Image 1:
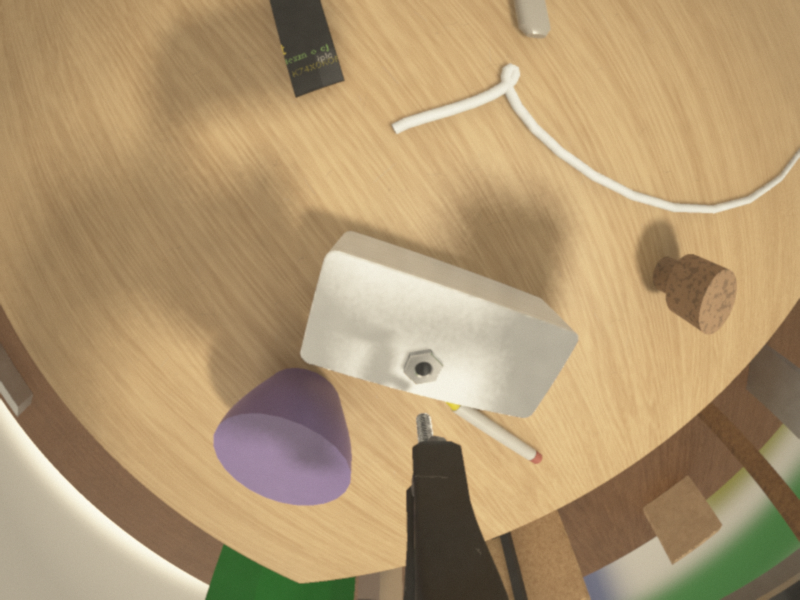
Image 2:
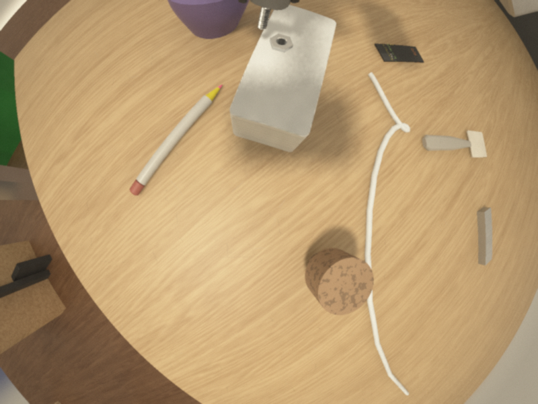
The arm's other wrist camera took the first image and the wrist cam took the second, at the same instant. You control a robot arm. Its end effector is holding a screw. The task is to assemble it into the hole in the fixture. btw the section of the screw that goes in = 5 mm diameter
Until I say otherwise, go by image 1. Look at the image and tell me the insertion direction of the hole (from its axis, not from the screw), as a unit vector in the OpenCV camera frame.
[-0.01, -0.37, 0.93]
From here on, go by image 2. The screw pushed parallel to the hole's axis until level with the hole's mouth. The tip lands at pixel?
(260, 39)
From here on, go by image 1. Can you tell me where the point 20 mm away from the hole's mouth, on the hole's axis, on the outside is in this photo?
(428, 407)
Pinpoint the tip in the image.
(423, 418)
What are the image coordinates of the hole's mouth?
(423, 369)
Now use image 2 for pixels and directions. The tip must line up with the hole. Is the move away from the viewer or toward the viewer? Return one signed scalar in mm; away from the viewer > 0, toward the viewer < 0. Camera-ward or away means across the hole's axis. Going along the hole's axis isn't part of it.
2
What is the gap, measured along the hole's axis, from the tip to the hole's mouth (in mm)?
11 mm
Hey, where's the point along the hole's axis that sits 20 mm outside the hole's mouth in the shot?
(287, 17)
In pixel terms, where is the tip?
(262, 27)
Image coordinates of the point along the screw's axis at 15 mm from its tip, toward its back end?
(266, 7)
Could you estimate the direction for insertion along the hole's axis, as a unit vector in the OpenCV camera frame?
[-0.11, 0.00, 0.99]
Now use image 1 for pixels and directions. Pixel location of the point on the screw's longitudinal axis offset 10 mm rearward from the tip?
(425, 437)
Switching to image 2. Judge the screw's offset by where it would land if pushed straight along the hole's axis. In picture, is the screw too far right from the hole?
No
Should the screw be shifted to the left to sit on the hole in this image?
No
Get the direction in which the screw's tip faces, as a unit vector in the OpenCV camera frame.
[-0.16, 0.00, 0.99]
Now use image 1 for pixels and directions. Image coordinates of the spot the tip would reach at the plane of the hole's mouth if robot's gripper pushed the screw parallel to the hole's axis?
(420, 397)
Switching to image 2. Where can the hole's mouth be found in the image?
(281, 41)
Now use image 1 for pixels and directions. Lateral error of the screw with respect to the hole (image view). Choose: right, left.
Left
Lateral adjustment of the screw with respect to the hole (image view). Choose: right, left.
Right
